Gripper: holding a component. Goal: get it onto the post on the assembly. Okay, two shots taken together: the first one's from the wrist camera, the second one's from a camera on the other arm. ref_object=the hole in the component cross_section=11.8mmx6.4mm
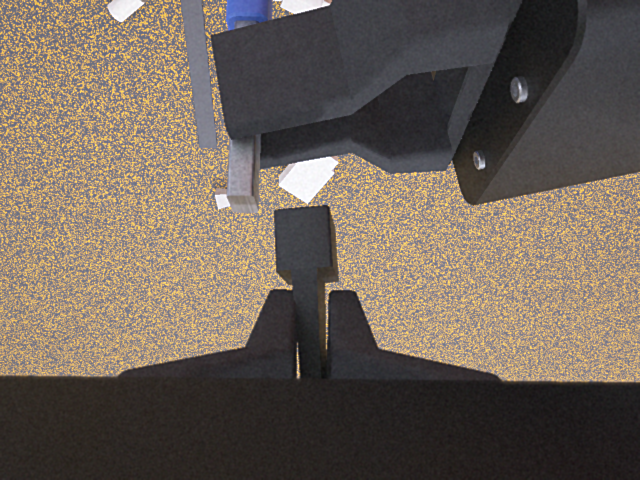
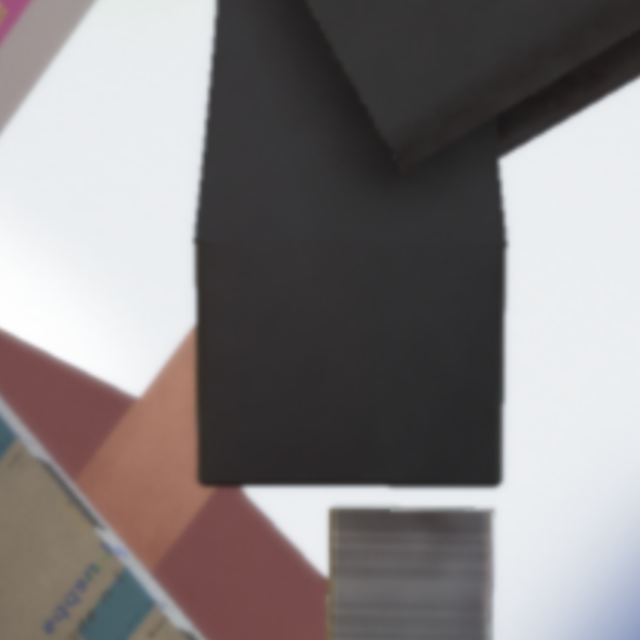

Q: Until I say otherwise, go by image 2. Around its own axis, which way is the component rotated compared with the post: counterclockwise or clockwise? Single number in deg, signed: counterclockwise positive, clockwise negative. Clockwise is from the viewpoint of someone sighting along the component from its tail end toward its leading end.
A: 7
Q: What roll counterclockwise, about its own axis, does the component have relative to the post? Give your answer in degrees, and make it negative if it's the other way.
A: 7
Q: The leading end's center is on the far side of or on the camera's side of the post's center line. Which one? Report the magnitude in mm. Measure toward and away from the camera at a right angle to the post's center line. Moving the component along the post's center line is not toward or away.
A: camera's side, 14.0 mm
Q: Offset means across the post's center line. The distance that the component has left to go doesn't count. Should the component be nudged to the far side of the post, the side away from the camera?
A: Yes
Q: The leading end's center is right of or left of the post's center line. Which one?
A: left
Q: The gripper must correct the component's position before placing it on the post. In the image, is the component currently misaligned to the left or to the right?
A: To the left
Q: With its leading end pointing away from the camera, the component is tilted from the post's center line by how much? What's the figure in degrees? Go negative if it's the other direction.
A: 3
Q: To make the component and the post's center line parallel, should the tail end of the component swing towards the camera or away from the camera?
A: away
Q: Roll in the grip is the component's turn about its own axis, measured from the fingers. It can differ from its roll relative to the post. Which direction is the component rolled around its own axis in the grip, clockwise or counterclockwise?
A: counterclockwise
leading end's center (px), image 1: (306,219)
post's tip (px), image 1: (243,204)
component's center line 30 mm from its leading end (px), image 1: (313,350)
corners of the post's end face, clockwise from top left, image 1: (225,195), (253,195), (258,212), (233,212)
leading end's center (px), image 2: (350,478)
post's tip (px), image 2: (413,507)
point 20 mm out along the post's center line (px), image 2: (417,215)
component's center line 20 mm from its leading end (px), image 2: (351,139)
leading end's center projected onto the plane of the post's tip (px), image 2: (349,519)
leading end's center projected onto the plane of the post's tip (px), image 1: (306,208)
